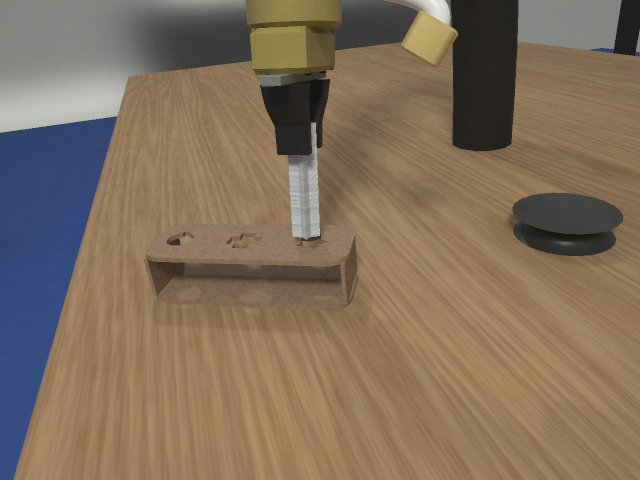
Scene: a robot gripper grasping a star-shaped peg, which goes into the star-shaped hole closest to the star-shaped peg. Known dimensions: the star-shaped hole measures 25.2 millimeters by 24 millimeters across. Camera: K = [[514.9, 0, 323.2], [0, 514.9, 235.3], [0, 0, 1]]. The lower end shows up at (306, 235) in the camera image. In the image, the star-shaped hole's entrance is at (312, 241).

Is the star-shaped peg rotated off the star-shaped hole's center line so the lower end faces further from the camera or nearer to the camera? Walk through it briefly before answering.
If it were straight, the star-shaped peg would be seen about 64° from end-on
It's seen about 71° from end-on
Its tail end leans 71 - 64 = 7° further from the camera, so its lower end points nearer to the camera
Answer: nearer
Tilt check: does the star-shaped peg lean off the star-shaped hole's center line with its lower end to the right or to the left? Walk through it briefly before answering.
Lower end at (306, 235)
50 mm back along its center line: (303, 168)
If it were straight, that would be at (299, 170)
The difference has a component of 4.1 px to the right
At about 1.42 px/mm, that's 4.1 / 1.42 = 2.9 mm
Its tail end leans asin(2.9 / 50) = 3° that way, so its lower end points to the left
Answer: left
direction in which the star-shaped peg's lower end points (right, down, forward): [0.03, 0.94, 0.33]
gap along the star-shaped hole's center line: 6.0 mm
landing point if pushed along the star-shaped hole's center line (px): (307, 242)
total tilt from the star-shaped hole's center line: 8°
